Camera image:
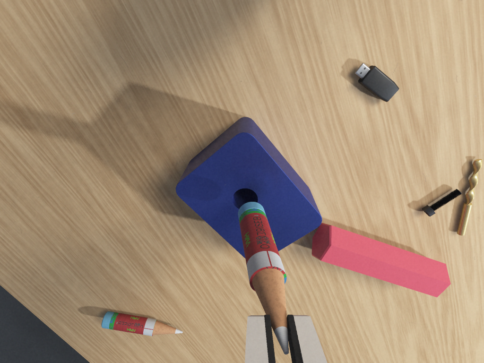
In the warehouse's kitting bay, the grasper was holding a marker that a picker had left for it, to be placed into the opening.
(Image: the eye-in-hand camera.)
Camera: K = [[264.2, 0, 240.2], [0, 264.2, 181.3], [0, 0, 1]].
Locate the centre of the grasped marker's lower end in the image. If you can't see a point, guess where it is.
(251, 212)
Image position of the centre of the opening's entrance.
(245, 199)
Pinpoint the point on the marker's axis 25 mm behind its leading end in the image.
(256, 235)
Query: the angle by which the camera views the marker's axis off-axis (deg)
34 degrees
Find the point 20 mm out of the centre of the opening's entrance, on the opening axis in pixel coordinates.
(244, 214)
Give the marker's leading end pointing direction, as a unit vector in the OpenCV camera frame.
[-0.10, -0.45, 0.89]
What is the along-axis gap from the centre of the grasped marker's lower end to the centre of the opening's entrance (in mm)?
15.6 mm
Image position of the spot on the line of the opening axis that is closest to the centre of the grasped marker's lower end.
(244, 211)
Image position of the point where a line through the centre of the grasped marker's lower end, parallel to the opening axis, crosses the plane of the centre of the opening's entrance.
(250, 200)
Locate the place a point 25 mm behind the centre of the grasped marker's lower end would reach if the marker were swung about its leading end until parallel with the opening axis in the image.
(251, 235)
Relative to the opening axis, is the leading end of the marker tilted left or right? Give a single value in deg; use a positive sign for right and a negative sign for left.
-8
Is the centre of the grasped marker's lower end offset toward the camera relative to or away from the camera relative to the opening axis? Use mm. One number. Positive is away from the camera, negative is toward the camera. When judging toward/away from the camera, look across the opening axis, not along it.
0.8
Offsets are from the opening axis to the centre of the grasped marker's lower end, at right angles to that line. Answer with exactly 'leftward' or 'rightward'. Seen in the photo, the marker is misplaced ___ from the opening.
rightward
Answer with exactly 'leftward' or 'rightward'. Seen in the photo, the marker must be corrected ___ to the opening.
leftward
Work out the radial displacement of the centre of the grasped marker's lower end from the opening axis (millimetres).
4.3 mm
